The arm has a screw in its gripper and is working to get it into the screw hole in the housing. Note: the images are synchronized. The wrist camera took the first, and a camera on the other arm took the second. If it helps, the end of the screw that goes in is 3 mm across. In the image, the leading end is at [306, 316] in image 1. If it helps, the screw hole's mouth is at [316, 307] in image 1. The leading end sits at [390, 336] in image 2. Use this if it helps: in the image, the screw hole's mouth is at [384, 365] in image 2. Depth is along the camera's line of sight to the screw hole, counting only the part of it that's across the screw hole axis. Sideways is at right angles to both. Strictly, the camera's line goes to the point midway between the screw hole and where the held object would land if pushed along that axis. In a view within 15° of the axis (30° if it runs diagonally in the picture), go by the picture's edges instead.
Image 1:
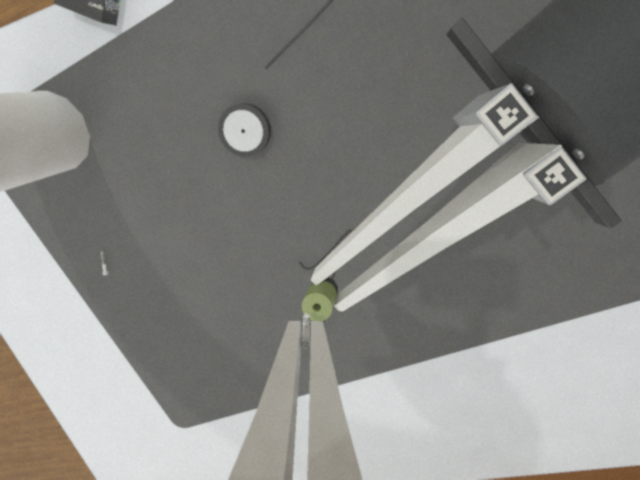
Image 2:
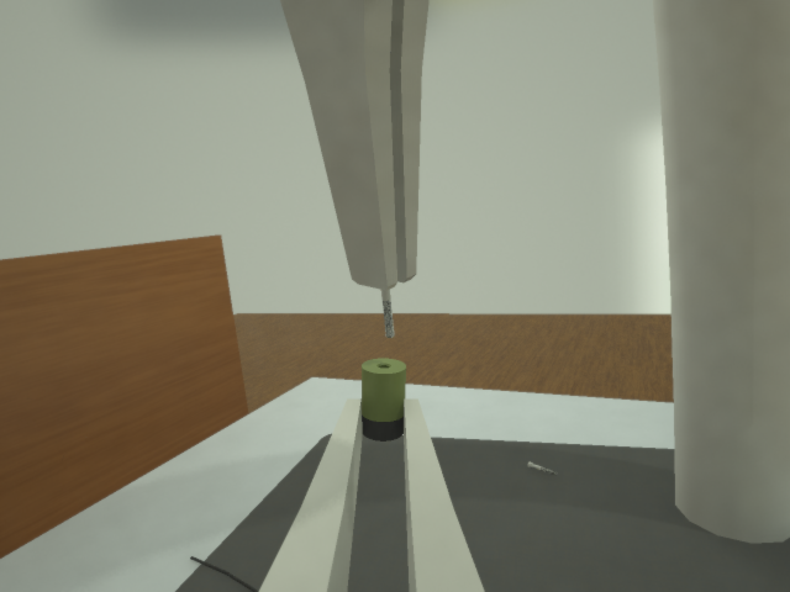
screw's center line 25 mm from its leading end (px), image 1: [305, 342]
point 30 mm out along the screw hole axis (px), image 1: [304, 337]
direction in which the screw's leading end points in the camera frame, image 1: [-0.01, -0.25, 0.97]
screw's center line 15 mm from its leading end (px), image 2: [385, 295]
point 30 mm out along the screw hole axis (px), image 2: [385, 278]
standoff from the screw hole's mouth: 10 mm
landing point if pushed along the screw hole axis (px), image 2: [389, 363]
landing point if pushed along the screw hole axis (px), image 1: [310, 307]
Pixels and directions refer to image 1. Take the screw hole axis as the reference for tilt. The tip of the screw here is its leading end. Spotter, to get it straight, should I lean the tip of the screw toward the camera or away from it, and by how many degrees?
Toward the camera, 4°
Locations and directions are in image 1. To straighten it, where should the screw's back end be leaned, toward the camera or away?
It should be leaned away from the camera.
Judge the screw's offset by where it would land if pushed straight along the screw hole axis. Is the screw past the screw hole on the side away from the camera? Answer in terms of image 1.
Yes
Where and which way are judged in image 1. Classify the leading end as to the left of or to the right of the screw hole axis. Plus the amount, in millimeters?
left, 3 mm
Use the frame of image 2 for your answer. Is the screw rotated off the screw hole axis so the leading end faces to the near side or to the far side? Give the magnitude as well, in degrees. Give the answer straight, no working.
far side, 8°
